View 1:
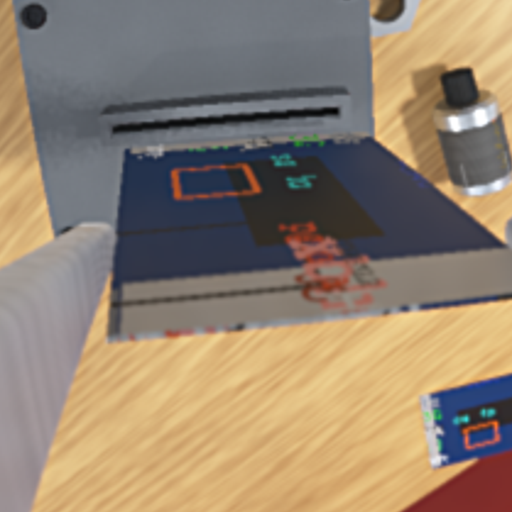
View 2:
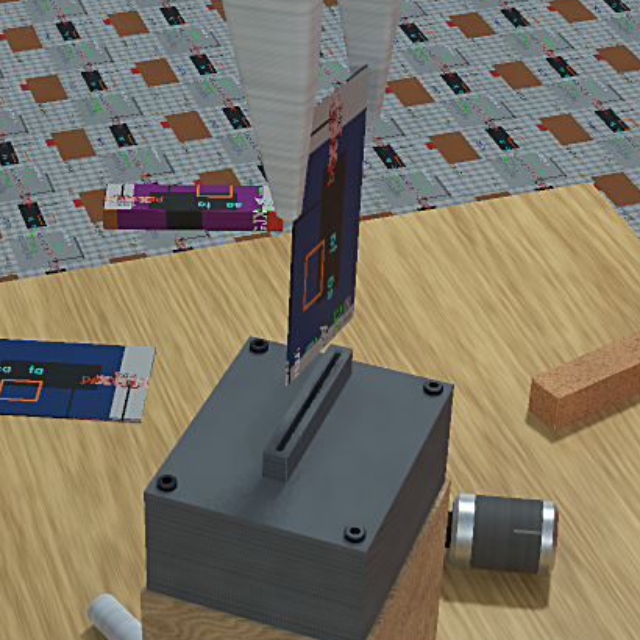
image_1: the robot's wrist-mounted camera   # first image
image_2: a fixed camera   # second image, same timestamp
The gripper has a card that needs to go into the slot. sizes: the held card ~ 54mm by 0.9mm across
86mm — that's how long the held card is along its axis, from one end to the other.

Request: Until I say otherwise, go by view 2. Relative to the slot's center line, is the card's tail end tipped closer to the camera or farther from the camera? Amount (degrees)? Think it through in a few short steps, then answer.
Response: Tip at (320, 350)
50 mm back along its center line: (328, 203)
If it were straight, that would be at (325, 215)
The difference has a component of 14.3 px farther from the camera
At about 1.77 px/mm, that's 14.3 / 1.77 = 8.1 mm
Its tail end leans asin(8.1 / 50) = 9° that way, so its tip points closer to the camera
=> 9° farther

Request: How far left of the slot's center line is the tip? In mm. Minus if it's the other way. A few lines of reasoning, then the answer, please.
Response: Tip at (320, 350), slot at (309, 398)
Gap along the axis ≈ 15.5 mm
Pushed straight in, it lands at (319, 389)
Its miss has a component of 9.3 px right
Scale that way ≈ 3.13 px/mm
Offset = 9.3 / 3.13 = 3.0 mm
=> -3.0

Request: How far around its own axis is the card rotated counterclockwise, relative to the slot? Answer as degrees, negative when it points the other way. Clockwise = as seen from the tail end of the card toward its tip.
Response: -3

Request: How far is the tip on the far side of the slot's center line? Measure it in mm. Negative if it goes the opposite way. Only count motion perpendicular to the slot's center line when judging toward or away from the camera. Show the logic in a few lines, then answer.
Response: View 2: tip at (320, 350), slot at (309, 398)
View 1: tip at (247, 140), slot at (224, 120)
Let g be the gap along the axis, d the offset away from view 2's camera, and s the offset to the right in view 2
s ≈ 3.0 mm
In view 2 it looks 15.4 mm out along the axis: 0.79 g + 0.61 d = 15.4
In view 1 it looks 6.0 mm across the axis (right is positive): 0.81 d + 0.58 s = 6.0
Solving: g = 15.4 mm, d = 5.3 mm
=> 5.3

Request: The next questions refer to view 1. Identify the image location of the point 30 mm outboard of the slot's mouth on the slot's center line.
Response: (216, 157)

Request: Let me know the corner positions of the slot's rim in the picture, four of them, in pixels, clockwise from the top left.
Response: (112, 126), (337, 107), (338, 116), (113, 134)

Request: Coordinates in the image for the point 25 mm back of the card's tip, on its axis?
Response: (265, 170)

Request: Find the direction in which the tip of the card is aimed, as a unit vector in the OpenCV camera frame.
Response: [-0.16, -0.36, 0.92]

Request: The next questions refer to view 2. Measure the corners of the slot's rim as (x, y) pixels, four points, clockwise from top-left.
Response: (335, 350), (341, 352), (281, 449), (275, 447)

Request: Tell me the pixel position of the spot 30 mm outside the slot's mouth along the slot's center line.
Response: (312, 321)

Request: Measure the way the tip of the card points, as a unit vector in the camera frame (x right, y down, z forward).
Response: [-0.01, 0.88, 0.48]

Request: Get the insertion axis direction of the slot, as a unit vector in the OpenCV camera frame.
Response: [0.02, 0.79, 0.62]

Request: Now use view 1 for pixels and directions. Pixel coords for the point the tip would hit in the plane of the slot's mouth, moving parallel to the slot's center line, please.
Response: (249, 122)
